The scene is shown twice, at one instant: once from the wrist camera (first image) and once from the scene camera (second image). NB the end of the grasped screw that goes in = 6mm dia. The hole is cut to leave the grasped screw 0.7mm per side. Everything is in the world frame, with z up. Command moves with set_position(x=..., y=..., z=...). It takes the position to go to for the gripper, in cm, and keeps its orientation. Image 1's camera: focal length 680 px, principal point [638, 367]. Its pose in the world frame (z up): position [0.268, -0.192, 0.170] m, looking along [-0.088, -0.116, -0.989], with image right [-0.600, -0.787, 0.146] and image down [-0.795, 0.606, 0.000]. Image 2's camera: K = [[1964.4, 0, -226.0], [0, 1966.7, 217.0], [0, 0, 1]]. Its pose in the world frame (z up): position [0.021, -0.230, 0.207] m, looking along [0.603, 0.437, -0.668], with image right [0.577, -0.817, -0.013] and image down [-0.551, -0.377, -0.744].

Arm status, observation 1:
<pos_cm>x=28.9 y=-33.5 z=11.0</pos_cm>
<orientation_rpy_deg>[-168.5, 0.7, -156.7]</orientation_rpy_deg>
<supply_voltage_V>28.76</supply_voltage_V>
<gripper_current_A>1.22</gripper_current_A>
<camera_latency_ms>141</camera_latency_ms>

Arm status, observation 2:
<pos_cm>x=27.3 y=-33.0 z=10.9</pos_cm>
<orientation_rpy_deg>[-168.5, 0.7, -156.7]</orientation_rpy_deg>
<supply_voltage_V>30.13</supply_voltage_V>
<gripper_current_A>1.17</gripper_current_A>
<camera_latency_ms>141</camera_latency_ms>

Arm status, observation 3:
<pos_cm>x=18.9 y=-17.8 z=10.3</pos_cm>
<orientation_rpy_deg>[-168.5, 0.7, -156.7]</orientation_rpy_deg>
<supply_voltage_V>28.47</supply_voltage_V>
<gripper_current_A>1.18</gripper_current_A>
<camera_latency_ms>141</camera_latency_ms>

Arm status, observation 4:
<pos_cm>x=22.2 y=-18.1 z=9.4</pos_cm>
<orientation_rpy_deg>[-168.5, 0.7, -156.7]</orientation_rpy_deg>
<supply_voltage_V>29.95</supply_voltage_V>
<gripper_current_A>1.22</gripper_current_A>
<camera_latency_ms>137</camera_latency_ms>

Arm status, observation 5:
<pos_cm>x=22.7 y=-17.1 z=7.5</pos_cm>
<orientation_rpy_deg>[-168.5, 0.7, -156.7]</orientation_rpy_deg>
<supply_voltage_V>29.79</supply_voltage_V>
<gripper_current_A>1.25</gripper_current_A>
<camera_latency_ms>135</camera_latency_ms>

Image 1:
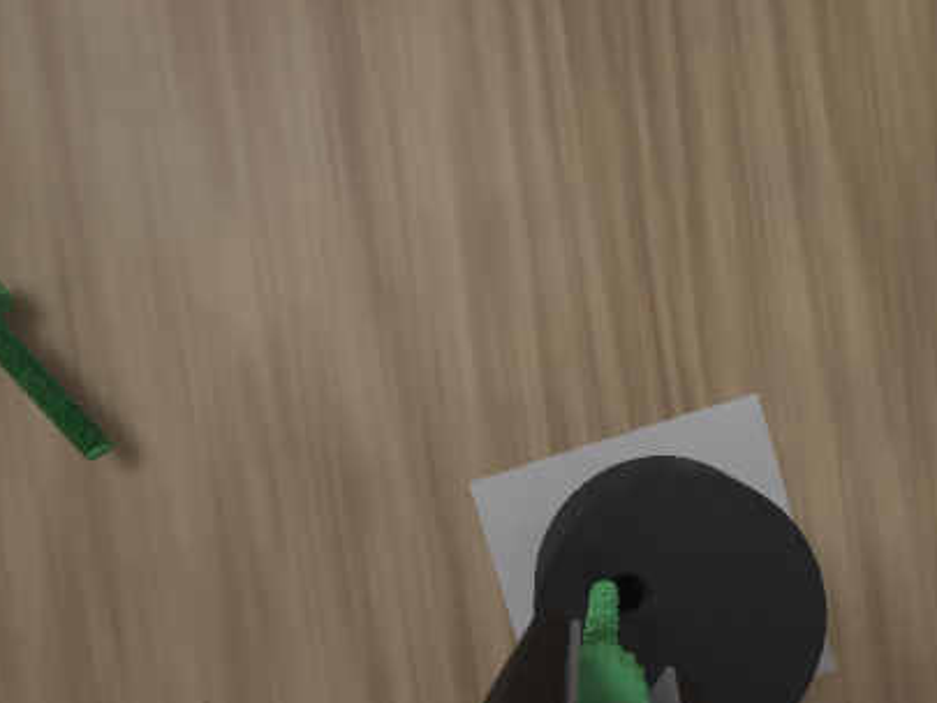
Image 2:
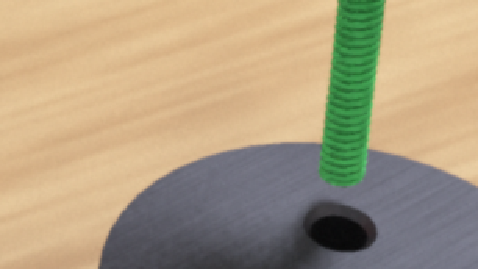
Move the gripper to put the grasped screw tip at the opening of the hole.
set_position(x=22.2, y=-17.4, z=7.0)

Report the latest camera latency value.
135 ms

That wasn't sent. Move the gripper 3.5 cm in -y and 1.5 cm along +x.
set_position(x=24.2, y=-20.6, z=7.5)
